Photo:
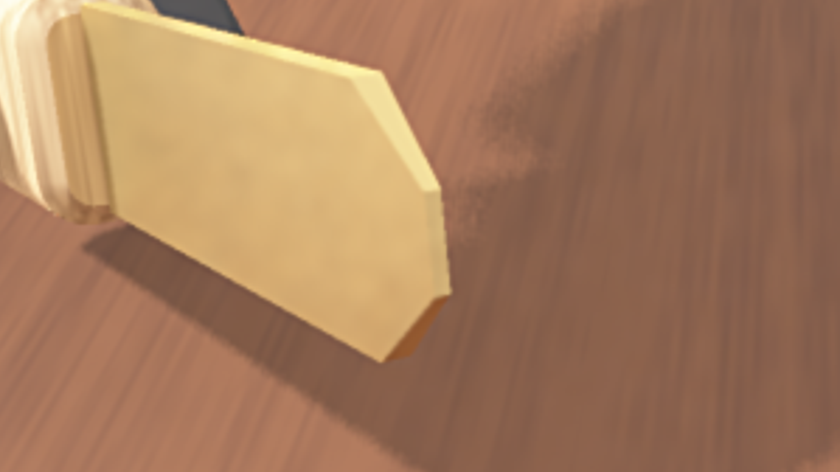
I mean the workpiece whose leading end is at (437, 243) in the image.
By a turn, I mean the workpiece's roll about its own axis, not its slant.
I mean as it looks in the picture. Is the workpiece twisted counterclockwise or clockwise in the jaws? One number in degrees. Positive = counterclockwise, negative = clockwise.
-6.6
